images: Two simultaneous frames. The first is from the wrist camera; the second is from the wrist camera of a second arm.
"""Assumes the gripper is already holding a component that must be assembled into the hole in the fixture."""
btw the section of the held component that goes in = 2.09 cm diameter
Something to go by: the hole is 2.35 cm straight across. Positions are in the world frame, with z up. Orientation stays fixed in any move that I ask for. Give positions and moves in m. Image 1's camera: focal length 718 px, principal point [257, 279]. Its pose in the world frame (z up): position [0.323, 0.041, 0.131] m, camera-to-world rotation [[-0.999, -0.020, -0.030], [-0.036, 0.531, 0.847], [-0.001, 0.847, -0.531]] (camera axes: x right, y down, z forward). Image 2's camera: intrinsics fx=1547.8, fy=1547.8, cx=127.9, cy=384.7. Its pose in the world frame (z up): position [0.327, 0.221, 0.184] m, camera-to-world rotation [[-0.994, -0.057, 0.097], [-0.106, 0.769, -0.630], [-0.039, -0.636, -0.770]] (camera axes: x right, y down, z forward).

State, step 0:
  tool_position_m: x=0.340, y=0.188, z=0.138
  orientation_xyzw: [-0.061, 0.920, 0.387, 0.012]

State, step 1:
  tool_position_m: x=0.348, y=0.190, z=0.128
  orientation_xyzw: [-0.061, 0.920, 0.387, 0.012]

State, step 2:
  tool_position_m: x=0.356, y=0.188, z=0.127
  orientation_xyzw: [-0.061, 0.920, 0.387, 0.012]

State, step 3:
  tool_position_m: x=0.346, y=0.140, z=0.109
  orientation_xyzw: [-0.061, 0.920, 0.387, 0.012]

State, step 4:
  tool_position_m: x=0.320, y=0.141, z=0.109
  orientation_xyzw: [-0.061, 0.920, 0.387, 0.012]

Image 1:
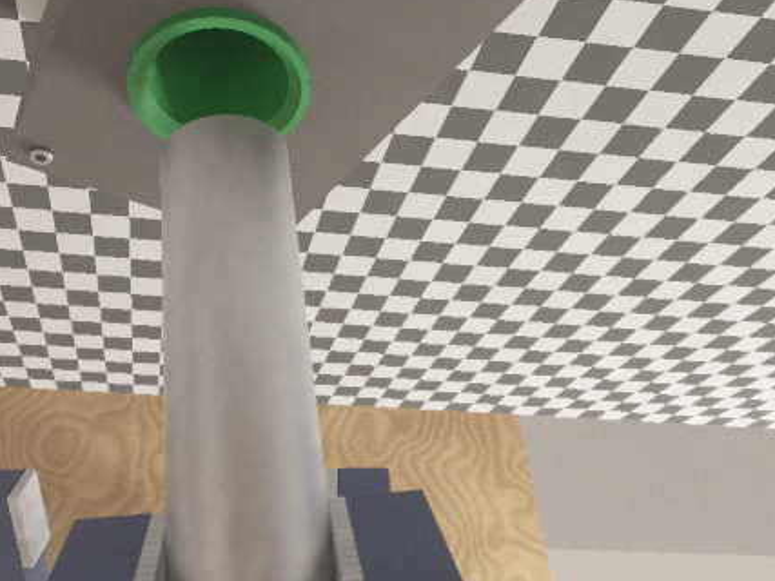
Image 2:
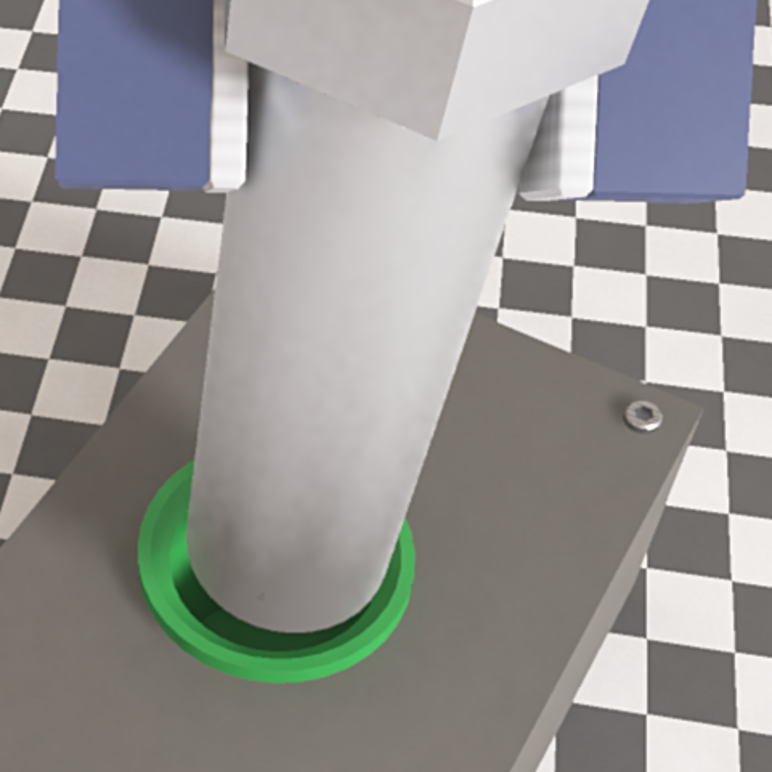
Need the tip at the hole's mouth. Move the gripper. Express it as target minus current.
x=0.001, y=-0.005, z=-0.009
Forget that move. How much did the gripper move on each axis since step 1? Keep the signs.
x=-0.028, y=-0.049, z=-0.019
